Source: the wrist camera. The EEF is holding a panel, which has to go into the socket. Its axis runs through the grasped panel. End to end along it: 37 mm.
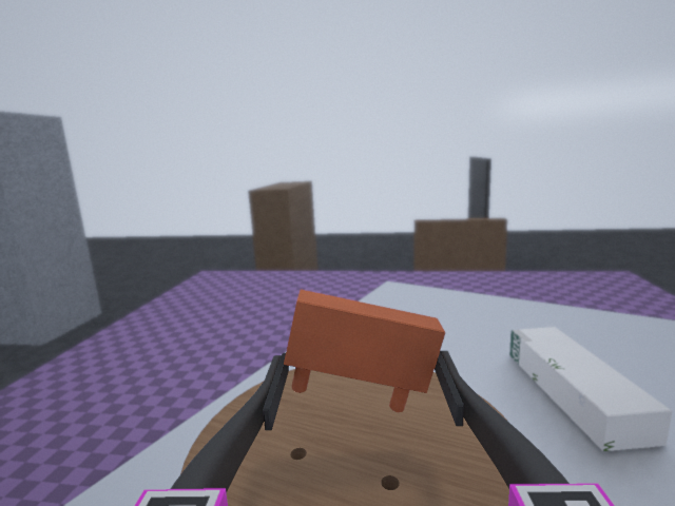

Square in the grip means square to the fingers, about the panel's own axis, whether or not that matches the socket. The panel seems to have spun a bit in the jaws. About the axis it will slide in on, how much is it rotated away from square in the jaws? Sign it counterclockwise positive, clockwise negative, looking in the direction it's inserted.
1.5°
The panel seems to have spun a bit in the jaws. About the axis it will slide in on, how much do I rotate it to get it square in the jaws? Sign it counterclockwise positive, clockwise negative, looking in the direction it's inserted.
-1.5°
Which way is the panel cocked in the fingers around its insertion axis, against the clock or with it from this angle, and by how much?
Against the clock, 1.5°
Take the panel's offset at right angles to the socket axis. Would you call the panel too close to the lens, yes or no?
No
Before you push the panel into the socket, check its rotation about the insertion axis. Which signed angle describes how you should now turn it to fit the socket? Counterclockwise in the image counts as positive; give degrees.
-24.7°
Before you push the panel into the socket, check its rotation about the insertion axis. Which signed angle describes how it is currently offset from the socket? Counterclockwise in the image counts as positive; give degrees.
+24.7°
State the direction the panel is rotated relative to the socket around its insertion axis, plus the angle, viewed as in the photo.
counterclockwise, 24.7°
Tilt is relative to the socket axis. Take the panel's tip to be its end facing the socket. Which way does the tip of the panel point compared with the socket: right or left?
Left
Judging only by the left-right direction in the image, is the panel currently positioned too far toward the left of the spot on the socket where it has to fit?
No
